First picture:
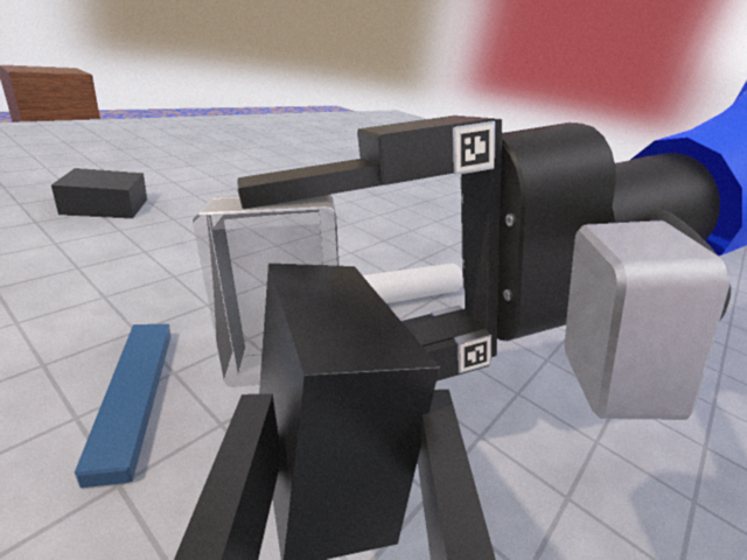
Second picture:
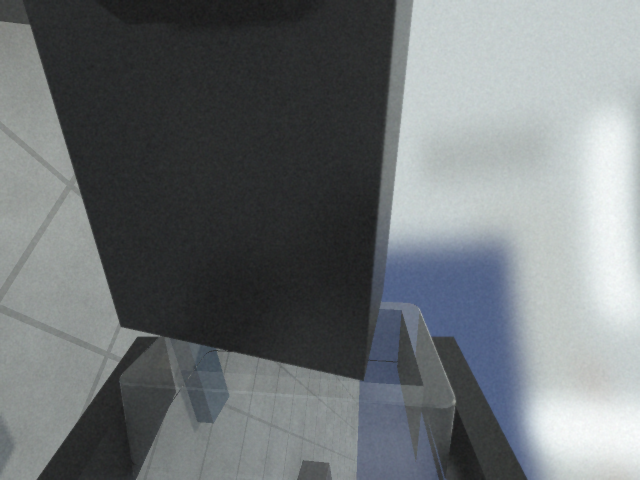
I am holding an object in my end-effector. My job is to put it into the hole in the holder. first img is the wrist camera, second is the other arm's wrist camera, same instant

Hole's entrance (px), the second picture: (296, 334)
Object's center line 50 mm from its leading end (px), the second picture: (243, 75)
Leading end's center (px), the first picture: (305, 334)

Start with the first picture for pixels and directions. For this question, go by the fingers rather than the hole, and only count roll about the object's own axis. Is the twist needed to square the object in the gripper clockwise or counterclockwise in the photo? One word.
counterclockwise

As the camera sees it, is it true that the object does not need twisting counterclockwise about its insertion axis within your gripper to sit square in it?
No
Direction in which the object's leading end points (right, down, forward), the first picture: [-0.32, -0.37, 0.87]
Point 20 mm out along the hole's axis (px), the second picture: (296, 264)
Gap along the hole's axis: 12.4 mm

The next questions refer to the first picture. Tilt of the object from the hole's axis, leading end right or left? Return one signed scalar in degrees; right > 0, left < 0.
-11

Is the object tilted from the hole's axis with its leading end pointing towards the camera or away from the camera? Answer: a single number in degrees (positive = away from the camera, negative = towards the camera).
3

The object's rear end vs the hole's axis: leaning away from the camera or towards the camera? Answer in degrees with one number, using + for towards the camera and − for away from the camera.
3
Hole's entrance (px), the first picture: (276, 304)
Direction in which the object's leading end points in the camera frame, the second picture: [-0.01, 0.90, 0.44]
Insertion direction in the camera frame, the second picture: [-0.01, 0.97, 0.26]
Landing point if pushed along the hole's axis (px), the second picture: (263, 354)

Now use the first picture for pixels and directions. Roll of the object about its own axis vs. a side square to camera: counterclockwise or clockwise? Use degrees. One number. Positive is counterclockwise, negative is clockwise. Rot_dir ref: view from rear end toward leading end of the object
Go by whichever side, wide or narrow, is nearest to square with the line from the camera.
-24
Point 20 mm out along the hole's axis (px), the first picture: (271, 331)
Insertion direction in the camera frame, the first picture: [-0.13, -0.40, 0.91]
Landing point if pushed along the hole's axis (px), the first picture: (306, 317)
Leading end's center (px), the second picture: (261, 308)
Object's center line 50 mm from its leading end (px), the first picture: (341, 427)

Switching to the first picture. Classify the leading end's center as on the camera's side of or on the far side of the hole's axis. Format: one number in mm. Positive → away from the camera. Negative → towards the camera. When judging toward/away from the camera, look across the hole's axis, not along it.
4.6

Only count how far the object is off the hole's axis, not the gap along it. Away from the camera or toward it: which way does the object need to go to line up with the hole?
toward

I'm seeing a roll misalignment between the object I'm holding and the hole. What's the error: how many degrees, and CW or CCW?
11° CW

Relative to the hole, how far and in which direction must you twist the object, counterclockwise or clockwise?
Twist it 11° counterclockwise.
